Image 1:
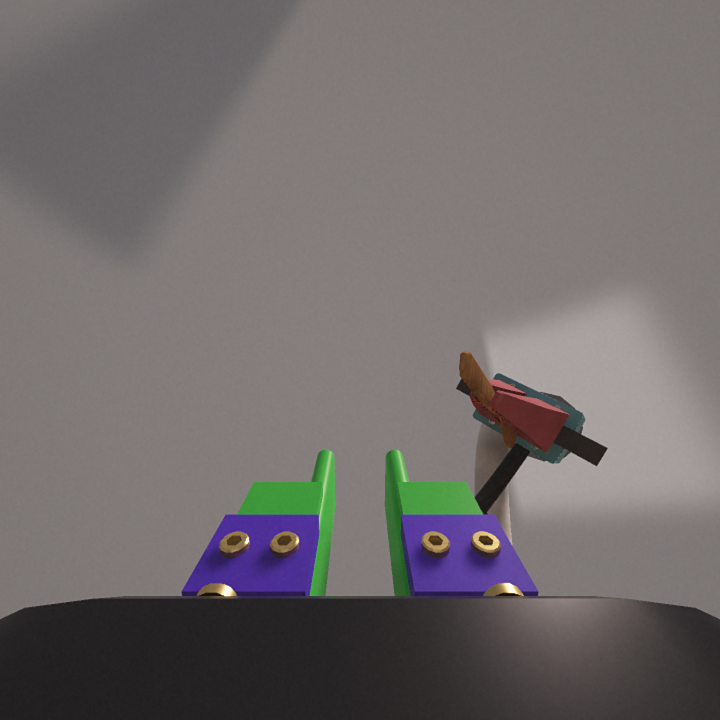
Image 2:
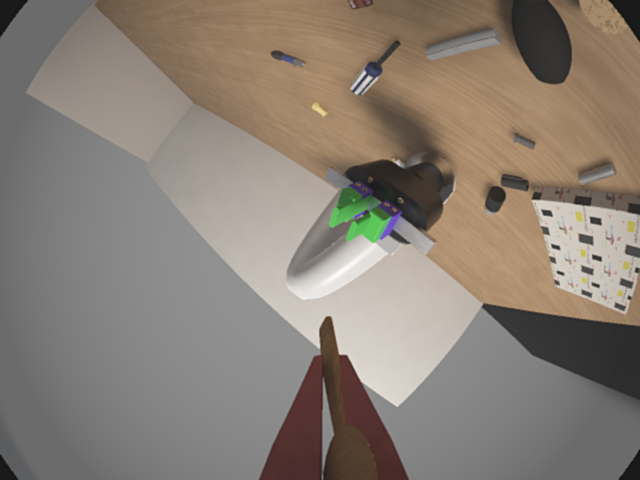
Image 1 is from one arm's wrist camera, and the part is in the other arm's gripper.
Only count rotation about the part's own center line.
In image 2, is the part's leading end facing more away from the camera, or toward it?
Away
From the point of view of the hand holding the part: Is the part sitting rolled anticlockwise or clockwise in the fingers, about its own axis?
Clockwise
